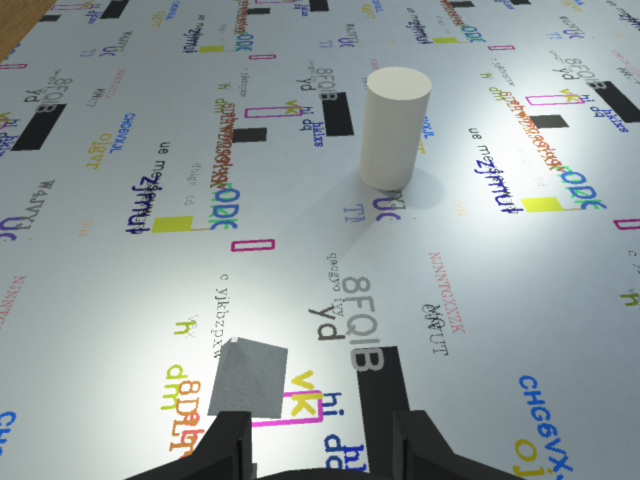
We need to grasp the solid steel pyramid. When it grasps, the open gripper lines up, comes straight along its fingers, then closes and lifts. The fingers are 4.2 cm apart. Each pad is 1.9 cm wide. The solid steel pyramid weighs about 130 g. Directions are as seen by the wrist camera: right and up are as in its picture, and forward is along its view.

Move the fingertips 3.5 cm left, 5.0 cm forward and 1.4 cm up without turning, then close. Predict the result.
It's held firmly, and lifts cleanly.

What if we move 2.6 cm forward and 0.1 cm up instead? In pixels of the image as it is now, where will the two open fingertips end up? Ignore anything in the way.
[264, 401] and [380, 401]

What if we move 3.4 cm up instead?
[252, 328] and [392, 327]
